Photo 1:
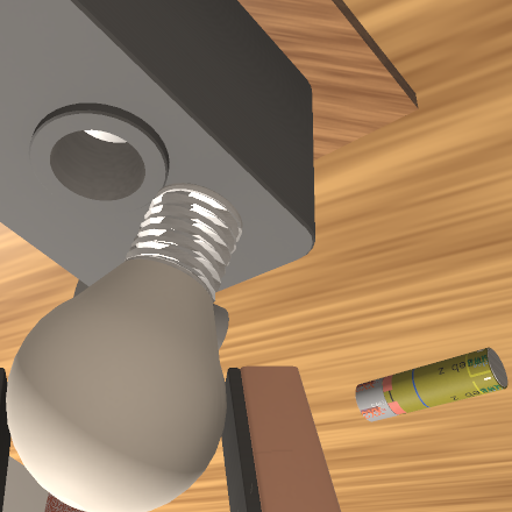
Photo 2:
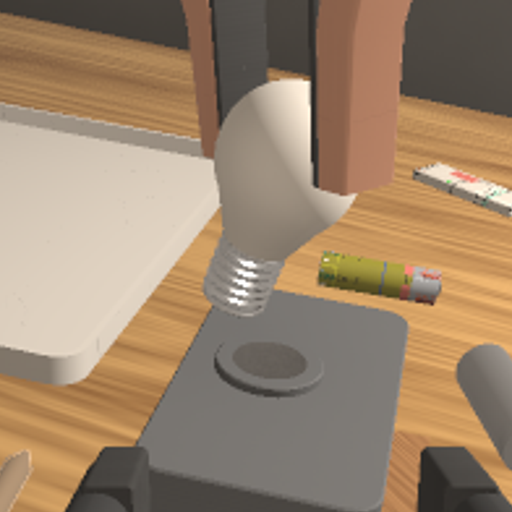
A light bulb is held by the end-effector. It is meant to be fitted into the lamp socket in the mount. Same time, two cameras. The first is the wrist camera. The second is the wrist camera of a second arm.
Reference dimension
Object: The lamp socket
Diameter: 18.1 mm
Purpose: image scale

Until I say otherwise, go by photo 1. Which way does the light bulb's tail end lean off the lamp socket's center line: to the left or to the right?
left

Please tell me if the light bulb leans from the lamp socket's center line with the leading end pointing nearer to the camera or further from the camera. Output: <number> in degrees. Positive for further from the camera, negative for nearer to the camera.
-9.4

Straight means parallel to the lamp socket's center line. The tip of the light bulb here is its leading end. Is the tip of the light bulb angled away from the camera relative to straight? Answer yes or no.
no
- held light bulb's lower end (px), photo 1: [199, 211]
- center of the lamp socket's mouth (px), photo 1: [97, 167]
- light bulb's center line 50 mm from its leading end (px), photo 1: [80, 478]
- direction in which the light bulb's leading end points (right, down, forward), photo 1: [0.40, -0.77, 0.50]
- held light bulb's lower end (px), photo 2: [232, 297]
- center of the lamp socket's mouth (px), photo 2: [269, 359]
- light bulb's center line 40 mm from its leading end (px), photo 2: [294, 150]
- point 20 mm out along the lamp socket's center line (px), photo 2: [280, 282]
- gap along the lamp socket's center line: 7.0 mm
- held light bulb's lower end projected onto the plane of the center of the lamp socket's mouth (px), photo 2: [230, 323]
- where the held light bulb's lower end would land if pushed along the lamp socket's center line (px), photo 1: [202, 184]
